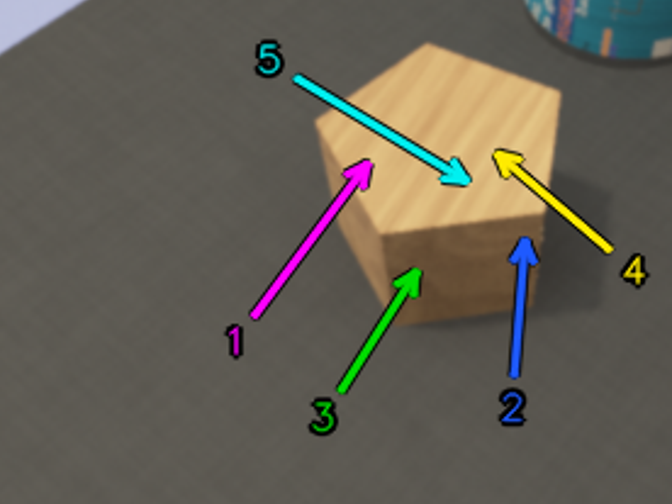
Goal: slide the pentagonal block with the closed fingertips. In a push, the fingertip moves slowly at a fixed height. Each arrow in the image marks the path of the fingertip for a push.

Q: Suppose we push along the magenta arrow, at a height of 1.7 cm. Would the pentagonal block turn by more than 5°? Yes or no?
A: Yes

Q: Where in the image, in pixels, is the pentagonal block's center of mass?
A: [447, 192]

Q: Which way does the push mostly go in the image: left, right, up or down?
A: up

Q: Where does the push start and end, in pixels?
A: From [254, 315] to [366, 164]
